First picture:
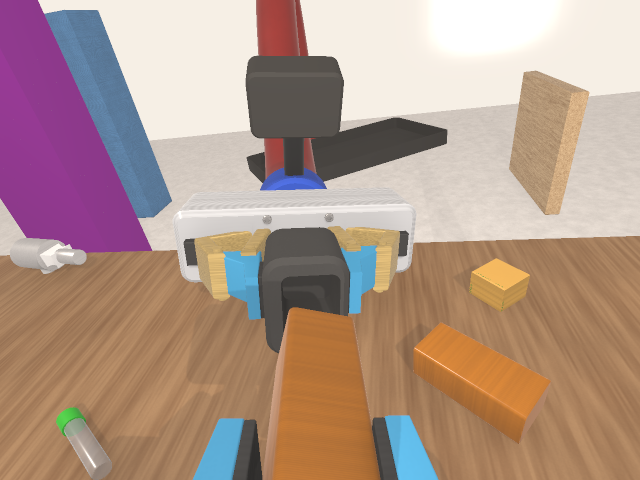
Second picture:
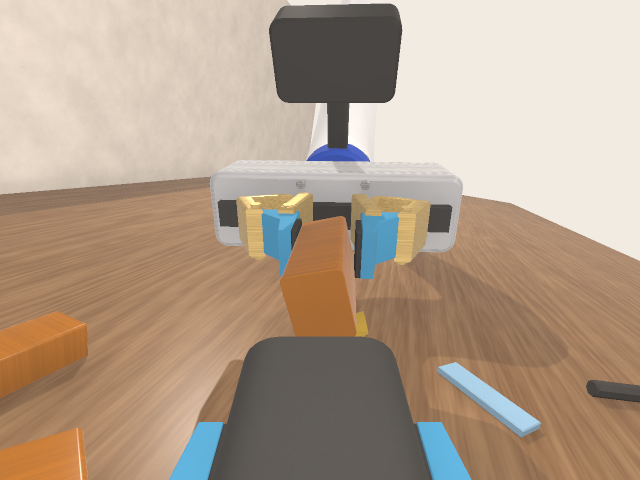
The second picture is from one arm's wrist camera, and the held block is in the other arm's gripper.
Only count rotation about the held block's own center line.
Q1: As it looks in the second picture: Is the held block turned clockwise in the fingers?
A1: No

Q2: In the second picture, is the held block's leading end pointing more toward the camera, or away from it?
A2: Toward

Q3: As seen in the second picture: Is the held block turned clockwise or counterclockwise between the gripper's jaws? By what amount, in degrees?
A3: 12.8° counterclockwise

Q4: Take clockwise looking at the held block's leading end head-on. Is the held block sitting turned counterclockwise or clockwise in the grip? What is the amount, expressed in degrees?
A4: 12.8° counterclockwise

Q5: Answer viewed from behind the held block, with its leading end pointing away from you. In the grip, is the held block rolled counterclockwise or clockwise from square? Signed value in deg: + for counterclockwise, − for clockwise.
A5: -12.8
